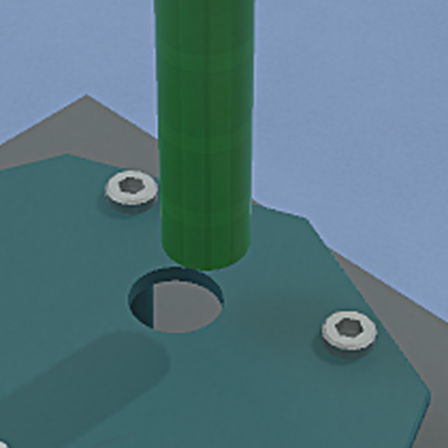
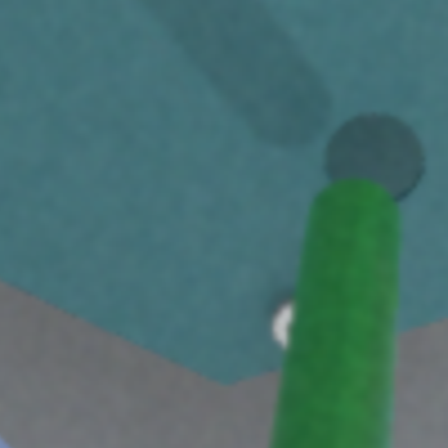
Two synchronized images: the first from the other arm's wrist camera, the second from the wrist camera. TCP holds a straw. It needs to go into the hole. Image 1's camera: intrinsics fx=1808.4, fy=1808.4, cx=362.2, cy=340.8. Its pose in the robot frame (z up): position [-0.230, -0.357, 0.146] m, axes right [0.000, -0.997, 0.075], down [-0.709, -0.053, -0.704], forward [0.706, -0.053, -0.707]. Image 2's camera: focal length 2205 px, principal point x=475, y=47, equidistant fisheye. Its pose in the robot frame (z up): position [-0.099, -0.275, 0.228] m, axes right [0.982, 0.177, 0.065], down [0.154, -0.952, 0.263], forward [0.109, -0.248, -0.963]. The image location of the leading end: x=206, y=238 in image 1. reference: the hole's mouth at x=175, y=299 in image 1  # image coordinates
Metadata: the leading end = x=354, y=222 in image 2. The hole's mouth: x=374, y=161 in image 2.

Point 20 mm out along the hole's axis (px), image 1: x=176, y=162
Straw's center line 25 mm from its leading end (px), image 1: x=204, y=56
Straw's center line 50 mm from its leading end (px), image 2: x=333, y=417
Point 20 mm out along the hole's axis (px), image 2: x=378, y=224
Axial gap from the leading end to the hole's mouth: 11.0 mm
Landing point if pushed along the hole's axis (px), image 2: x=352, y=187
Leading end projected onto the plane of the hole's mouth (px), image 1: x=204, y=311
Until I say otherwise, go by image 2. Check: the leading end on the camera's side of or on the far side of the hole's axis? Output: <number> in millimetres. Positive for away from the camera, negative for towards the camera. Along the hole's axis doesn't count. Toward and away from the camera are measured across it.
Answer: 2.9
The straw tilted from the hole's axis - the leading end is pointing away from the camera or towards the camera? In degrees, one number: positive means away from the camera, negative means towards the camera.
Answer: 1
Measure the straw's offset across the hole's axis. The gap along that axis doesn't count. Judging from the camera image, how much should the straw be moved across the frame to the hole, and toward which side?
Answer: 2.5 mm toward the right
